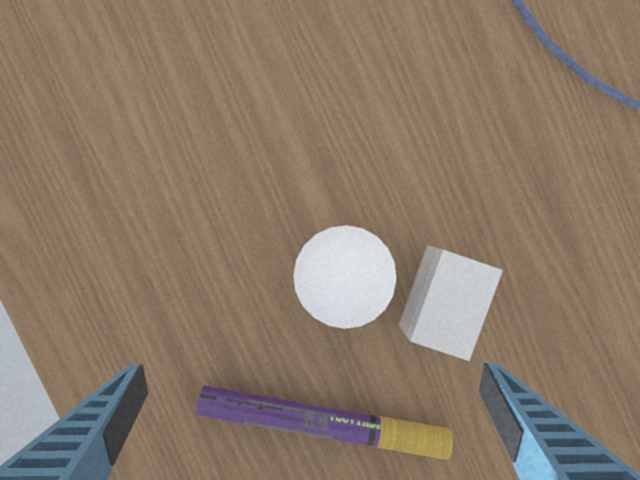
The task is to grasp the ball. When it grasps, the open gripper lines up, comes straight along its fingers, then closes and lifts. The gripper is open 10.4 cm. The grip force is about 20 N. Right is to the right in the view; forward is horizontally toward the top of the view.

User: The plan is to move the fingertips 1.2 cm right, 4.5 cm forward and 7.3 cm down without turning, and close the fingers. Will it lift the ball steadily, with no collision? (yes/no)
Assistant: no

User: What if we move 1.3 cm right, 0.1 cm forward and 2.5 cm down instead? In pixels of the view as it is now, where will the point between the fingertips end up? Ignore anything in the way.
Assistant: (351, 350)
